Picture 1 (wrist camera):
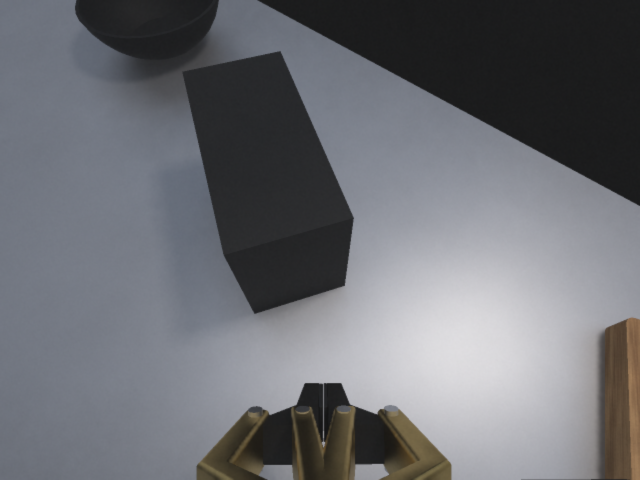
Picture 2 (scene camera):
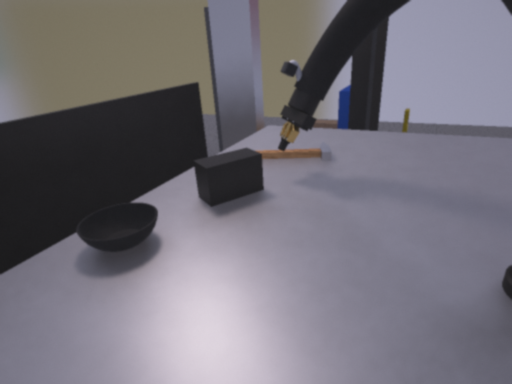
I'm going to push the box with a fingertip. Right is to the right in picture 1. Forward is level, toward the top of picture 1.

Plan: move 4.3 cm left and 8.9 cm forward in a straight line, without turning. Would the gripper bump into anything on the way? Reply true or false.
true
